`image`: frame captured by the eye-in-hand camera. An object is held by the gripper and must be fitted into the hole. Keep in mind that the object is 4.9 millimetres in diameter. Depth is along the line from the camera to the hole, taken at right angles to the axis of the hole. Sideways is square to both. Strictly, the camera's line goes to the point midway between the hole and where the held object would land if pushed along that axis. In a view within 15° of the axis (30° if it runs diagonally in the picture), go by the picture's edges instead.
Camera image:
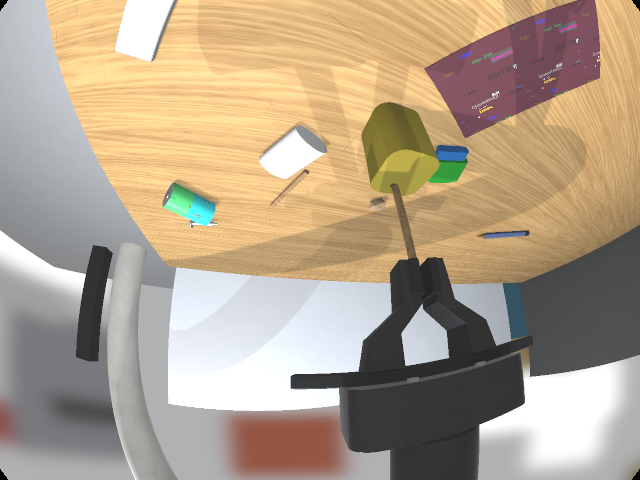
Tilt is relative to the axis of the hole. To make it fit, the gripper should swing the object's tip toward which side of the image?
Right

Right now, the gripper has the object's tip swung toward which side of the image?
Left

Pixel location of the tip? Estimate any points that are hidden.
(394, 186)

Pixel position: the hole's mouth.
(393, 185)

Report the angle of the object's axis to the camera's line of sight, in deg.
56°

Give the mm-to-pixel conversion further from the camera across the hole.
0.9

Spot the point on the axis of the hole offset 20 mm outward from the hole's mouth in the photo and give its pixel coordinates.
(399, 212)

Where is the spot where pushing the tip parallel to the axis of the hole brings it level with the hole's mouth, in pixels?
(394, 184)

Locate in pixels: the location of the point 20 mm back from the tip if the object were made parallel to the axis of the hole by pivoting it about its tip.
(400, 213)
